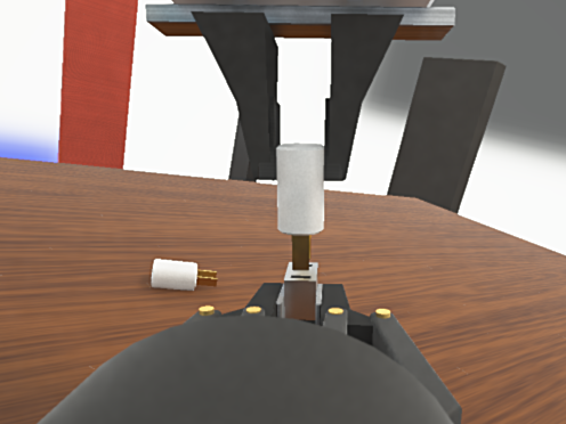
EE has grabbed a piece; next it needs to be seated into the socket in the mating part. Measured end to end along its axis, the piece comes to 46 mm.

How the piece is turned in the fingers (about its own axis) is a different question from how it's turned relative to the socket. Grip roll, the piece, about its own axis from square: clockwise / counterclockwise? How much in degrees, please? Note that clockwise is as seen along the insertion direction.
0 degrees
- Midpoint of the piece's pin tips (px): x=301, y=264
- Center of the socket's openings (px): x=301, y=270
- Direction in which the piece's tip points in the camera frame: [-0.01, 0.95, 0.30]
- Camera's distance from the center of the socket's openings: 16.7 cm
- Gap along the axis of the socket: 2.7 mm
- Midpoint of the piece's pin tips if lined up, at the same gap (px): x=301, y=264
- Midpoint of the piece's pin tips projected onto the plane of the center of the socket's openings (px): x=301, y=270
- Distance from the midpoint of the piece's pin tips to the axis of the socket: 0.0 mm
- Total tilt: 0 degrees
